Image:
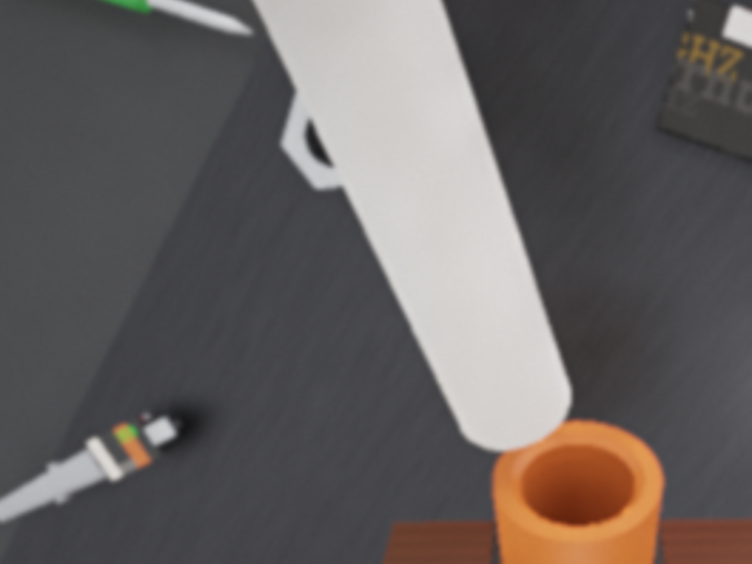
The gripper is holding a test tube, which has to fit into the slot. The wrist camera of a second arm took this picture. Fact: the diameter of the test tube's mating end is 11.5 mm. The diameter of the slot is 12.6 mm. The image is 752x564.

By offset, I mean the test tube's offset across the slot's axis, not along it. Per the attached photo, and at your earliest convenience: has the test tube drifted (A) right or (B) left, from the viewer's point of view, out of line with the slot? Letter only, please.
B
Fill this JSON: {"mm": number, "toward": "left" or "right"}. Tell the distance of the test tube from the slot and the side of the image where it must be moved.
{"mm": 5.9, "toward": "right"}
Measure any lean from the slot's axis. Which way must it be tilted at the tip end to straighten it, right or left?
left
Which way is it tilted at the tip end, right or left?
right
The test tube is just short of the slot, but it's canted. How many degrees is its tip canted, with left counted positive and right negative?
-15°
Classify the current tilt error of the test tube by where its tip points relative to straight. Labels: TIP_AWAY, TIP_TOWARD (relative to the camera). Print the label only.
TIP_TOWARD
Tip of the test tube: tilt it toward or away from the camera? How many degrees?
Away, 3°
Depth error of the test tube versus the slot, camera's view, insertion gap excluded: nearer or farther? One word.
farther
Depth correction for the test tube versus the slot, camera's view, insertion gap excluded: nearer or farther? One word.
nearer
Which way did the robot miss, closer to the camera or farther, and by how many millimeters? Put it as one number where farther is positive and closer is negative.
+2.7 mm
